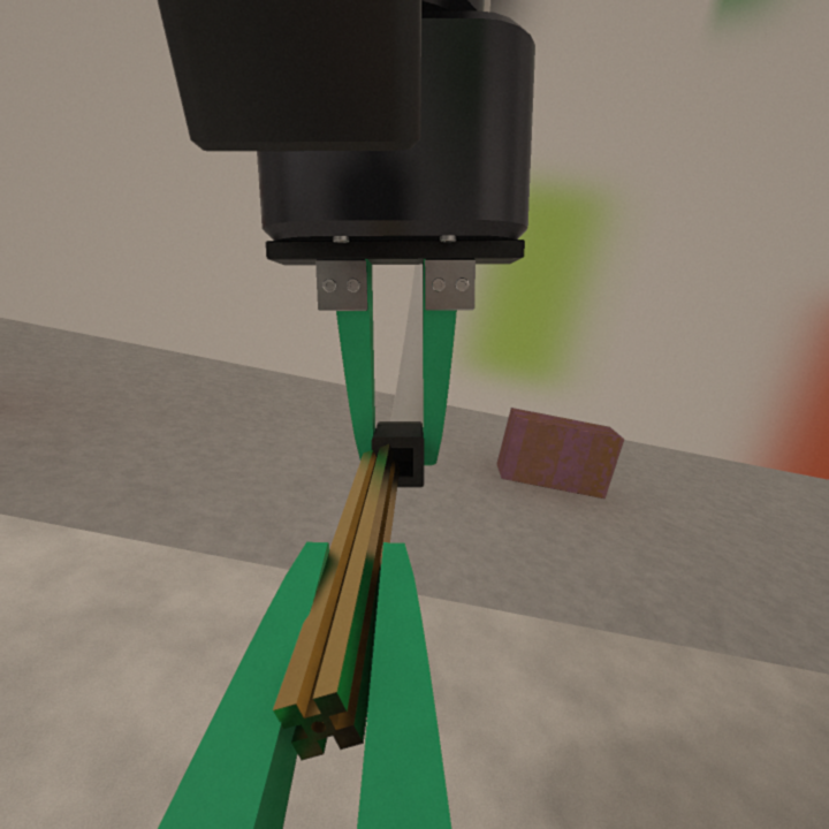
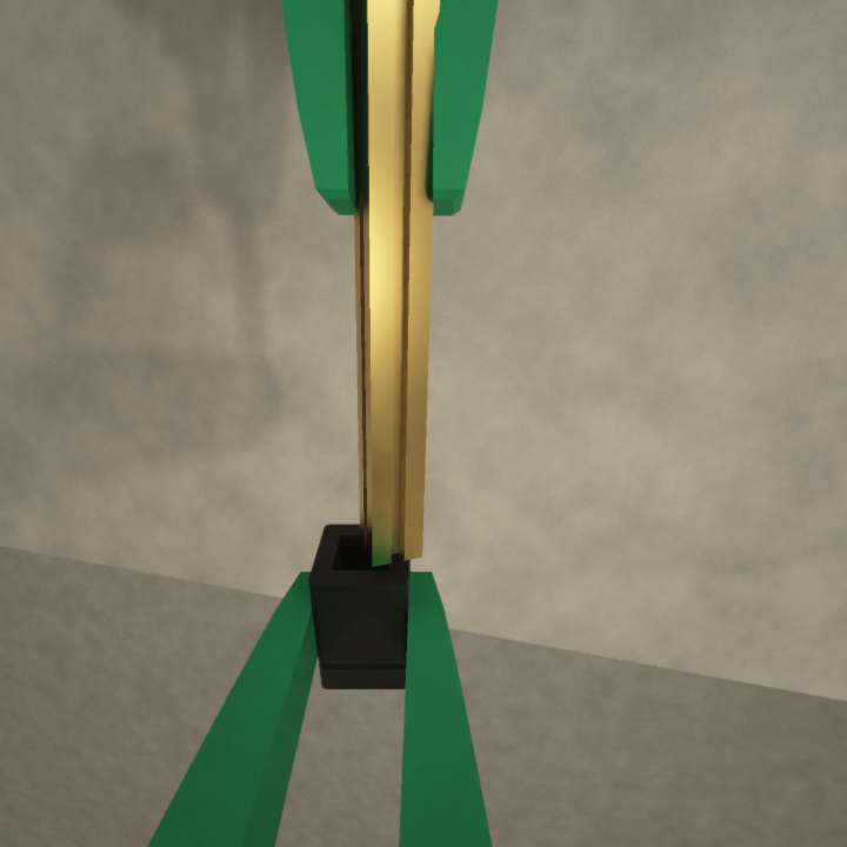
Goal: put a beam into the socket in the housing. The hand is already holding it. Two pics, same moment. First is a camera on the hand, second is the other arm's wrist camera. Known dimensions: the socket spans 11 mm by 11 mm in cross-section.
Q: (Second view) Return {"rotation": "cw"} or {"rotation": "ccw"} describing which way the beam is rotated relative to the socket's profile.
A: {"rotation": "ccw"}

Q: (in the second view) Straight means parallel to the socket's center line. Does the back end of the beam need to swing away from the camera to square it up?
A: No

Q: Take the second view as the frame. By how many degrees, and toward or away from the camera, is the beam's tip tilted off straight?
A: 5 degrees, toward the camera.

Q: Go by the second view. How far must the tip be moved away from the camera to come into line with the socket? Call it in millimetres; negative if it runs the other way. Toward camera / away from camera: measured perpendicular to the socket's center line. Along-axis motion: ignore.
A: 2.0

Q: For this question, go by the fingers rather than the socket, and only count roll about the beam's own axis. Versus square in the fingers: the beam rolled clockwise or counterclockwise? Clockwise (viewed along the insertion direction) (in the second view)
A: Counterclockwise

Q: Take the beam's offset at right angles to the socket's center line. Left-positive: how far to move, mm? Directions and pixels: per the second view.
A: 5.5 mm

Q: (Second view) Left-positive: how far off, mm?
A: -5.5 mm

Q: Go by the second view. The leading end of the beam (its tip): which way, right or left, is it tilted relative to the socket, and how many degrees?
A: Left, 2°

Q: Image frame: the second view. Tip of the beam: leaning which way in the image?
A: Left
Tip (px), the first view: (381, 460)
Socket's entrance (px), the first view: (398, 462)
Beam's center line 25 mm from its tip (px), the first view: (374, 490)
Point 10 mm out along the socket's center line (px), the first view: (397, 470)
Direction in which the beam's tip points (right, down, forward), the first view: [0.02, -0.27, 0.96]
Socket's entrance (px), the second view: (362, 551)
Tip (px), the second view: (390, 547)
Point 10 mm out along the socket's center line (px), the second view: (360, 511)
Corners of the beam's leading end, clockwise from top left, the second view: (360, 538), (406, 530), (422, 557), (372, 566)
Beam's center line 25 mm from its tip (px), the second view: (391, 430)
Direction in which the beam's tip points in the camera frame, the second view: [-0.03, 0.94, 0.33]
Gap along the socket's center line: 2.1 mm
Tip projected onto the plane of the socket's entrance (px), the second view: (390, 556)
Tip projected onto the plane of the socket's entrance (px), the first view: (382, 459)
